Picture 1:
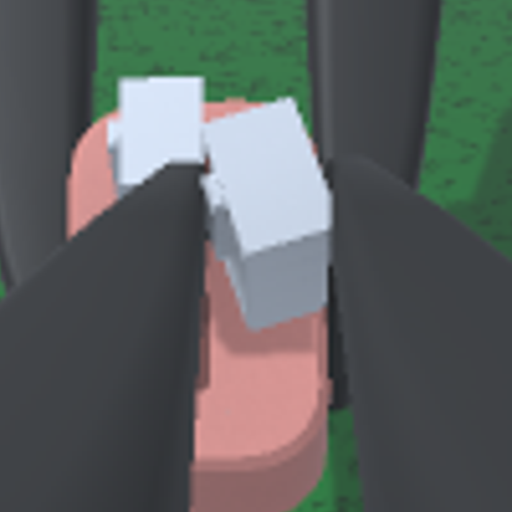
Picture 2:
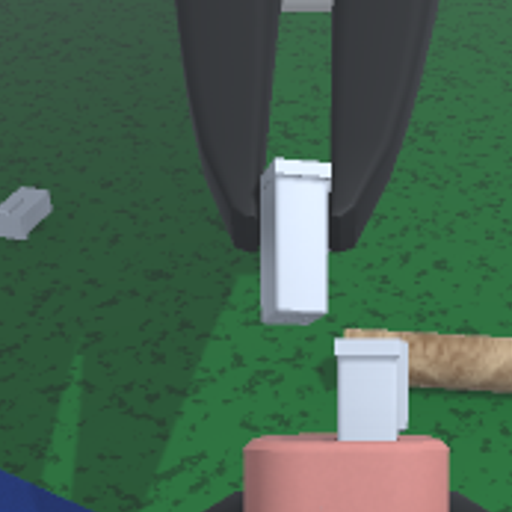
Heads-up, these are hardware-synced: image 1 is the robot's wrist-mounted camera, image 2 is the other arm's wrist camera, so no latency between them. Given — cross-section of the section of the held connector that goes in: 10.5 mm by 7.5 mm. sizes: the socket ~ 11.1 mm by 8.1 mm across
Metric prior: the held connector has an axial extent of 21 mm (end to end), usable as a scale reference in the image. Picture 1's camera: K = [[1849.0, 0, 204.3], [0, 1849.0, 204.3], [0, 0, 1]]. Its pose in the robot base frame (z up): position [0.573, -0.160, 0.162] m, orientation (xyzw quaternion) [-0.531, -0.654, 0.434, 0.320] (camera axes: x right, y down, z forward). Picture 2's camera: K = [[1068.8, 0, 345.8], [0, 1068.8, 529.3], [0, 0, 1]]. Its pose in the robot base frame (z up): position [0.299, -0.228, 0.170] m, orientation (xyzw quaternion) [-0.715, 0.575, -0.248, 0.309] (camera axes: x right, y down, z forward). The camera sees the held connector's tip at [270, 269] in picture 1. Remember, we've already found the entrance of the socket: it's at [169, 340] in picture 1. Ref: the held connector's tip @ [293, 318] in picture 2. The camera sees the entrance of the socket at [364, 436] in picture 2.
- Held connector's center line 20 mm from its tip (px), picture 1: [269, 177]
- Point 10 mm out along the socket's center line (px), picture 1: [162, 296]
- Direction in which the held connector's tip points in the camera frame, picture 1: [0.04, 0.40, 0.92]
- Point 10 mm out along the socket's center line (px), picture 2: [364, 366]
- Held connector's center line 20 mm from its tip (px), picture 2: [292, 178]
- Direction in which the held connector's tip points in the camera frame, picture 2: [0.01, 1.00, 0.03]
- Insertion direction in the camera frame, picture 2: [0.00, 0.99, 0.11]
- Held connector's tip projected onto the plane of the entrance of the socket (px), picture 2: [294, 436]
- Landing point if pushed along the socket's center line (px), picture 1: [272, 345]

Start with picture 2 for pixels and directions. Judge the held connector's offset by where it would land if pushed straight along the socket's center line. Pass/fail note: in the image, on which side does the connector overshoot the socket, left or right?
Left

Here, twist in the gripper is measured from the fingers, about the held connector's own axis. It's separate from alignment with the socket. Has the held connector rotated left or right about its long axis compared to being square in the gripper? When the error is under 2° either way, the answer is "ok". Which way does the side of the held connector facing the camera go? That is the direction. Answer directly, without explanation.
Right

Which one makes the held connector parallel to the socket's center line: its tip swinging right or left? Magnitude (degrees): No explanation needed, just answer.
0°

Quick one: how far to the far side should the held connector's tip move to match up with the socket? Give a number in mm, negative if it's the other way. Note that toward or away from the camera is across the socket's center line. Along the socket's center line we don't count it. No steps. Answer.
-1.0

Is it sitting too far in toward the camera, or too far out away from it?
Too far out away from it

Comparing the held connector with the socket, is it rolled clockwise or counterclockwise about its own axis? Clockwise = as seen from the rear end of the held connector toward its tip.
Counterclockwise

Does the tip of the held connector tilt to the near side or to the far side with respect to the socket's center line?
Near side

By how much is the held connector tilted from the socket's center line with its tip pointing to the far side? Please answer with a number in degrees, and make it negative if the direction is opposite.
-5

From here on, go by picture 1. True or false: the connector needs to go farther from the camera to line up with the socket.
True

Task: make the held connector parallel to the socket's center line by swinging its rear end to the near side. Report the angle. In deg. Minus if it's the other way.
-5
